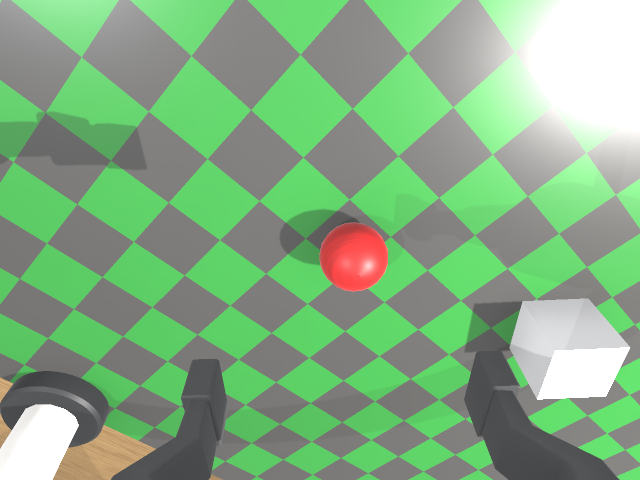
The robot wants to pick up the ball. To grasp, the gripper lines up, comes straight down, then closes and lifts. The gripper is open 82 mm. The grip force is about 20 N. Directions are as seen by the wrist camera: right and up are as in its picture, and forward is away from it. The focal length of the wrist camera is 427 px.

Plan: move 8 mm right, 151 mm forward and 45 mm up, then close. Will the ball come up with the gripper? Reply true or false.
true

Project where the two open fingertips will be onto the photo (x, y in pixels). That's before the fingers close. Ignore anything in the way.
(285, 244) and (404, 241)

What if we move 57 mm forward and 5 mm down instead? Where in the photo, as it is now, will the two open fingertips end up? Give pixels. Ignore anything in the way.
(251, 353) and (426, 348)

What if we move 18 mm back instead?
(210, 403) and (490, 395)

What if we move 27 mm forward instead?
(239, 361) and (445, 355)

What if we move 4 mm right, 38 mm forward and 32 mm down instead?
(254, 429) and (447, 423)

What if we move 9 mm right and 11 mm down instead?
(250, 416) and (495, 408)

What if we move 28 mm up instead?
(224, 301) and (469, 294)

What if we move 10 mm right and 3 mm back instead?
(254, 386) and (503, 379)
